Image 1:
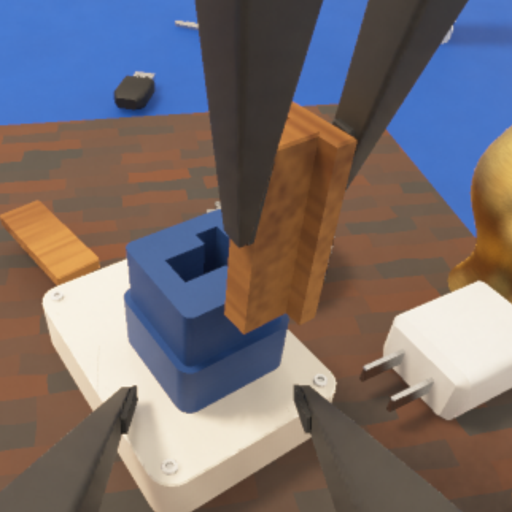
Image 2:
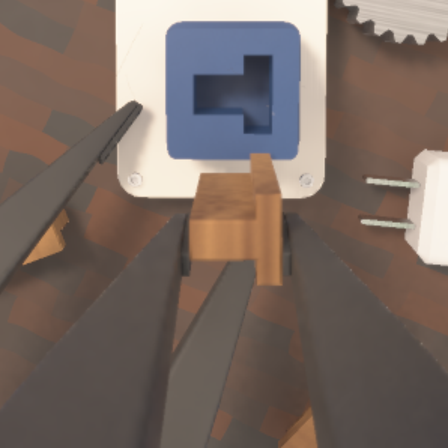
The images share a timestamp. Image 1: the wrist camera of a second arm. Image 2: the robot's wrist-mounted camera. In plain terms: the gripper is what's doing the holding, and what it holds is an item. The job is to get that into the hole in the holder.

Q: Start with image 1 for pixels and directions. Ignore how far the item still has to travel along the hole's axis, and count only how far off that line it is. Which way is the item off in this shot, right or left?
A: It's off to the right.
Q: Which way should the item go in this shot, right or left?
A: It should go left.
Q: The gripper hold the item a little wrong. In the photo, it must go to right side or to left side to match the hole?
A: Left side
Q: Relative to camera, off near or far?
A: Near
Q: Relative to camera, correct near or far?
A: Far
